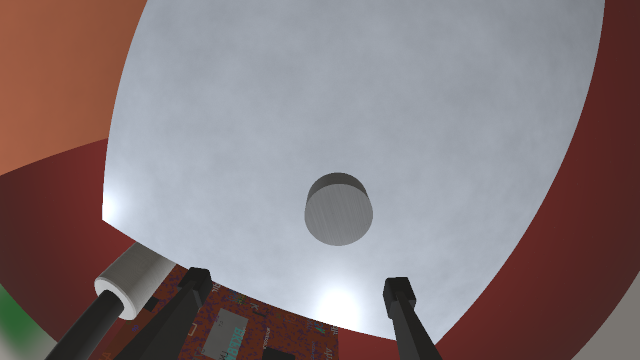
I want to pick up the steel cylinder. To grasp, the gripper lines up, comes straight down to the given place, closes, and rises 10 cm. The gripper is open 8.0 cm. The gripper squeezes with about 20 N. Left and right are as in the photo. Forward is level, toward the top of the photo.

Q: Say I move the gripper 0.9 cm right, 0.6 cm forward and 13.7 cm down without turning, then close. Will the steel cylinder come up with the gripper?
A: No
